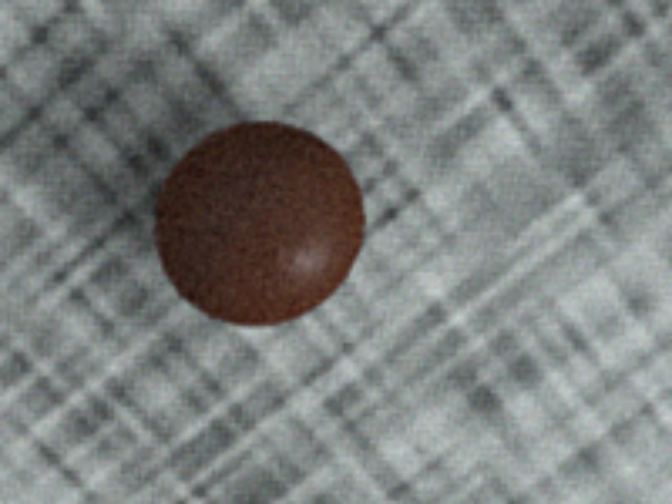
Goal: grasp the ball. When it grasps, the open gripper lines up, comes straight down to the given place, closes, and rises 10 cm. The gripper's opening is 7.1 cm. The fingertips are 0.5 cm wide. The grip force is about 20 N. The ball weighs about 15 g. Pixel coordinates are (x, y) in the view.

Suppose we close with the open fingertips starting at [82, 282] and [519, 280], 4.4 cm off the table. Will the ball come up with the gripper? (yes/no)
no
